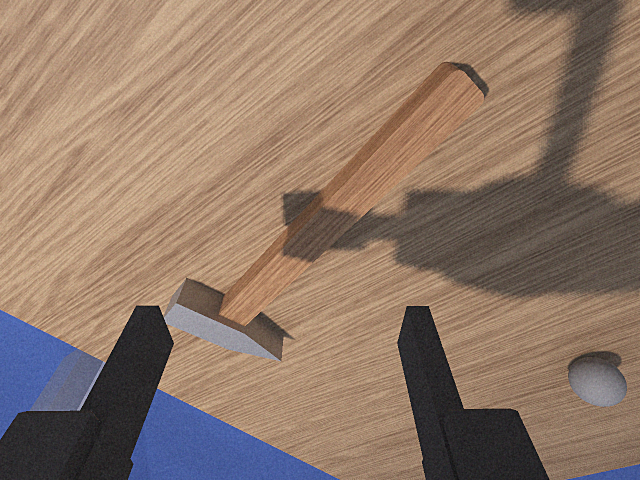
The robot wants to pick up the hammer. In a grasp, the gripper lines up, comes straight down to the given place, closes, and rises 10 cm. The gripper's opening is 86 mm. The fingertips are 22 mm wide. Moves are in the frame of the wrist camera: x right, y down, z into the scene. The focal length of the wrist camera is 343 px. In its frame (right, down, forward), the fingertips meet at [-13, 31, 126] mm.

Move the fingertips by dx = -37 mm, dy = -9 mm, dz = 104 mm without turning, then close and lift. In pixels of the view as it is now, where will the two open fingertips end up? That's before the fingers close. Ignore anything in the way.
[180, 272] and [309, 273]

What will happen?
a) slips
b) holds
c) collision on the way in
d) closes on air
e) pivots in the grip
b
